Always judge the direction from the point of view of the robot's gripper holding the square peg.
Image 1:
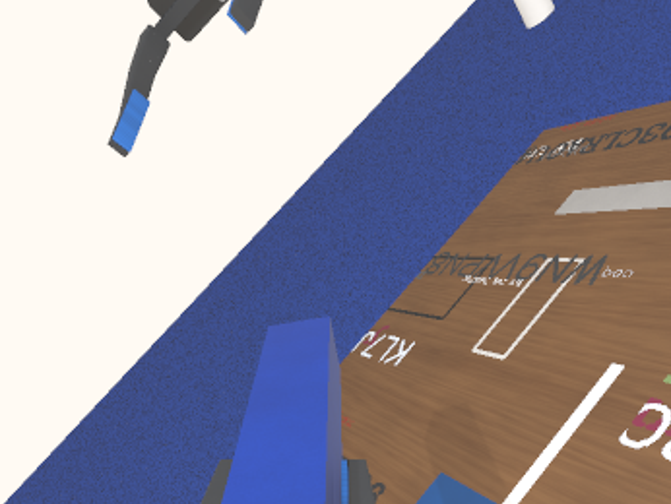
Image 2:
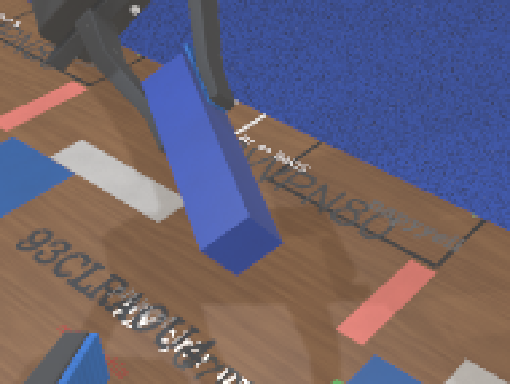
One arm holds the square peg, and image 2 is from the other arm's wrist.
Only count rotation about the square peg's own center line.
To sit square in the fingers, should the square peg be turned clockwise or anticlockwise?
Clockwise
